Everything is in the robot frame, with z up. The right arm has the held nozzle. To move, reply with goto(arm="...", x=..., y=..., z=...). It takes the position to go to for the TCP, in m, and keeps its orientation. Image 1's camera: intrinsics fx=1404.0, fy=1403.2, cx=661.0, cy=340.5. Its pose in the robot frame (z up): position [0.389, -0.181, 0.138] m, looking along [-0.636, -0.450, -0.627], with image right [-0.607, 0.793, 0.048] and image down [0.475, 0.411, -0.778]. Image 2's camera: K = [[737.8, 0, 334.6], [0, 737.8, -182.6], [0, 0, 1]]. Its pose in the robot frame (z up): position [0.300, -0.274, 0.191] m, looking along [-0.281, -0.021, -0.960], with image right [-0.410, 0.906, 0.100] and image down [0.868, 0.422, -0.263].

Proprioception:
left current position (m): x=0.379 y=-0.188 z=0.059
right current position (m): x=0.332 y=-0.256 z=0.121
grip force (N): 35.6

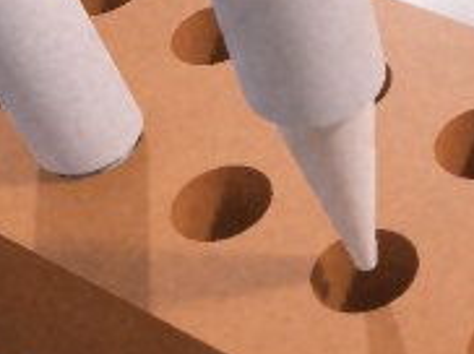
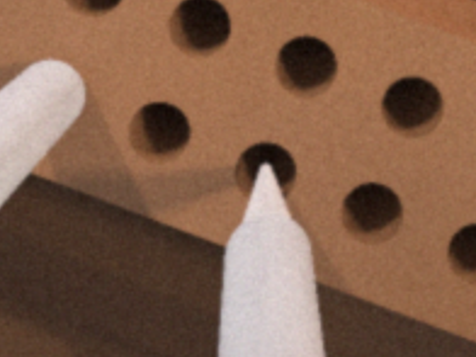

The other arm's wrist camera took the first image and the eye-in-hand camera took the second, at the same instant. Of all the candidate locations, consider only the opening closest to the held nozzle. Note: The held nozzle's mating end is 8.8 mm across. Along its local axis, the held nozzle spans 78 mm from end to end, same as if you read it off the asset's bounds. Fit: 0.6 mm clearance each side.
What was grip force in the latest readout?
35.6 N

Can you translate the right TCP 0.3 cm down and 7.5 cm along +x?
goto(arm="right", x=0.407, y=-0.256, z=0.118)
